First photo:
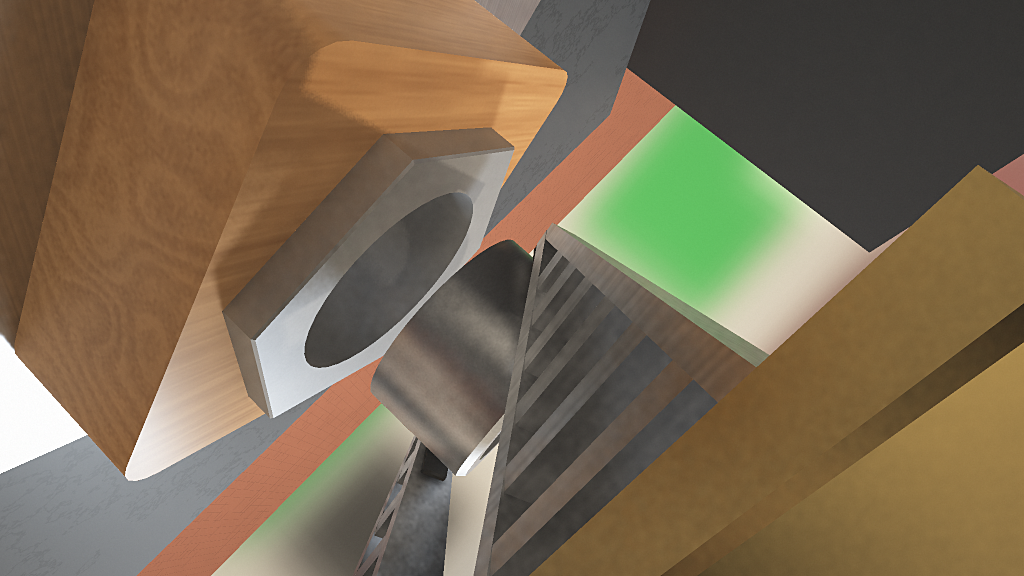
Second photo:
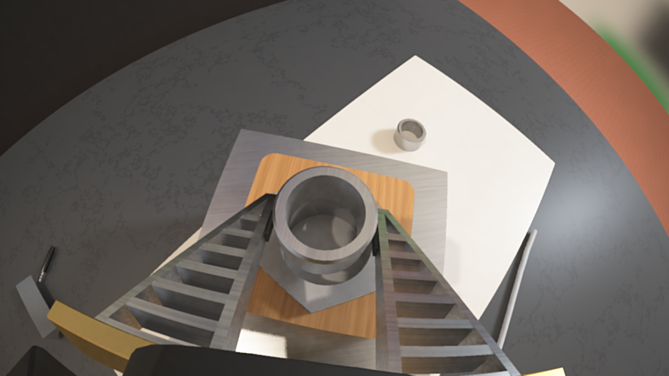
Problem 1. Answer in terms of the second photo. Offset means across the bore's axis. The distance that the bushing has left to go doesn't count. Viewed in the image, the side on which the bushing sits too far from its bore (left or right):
Left

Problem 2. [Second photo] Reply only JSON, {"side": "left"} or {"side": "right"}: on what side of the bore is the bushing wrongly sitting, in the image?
{"side": "left"}

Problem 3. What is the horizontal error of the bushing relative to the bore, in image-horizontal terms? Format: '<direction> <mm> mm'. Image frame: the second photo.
left 1.8 mm
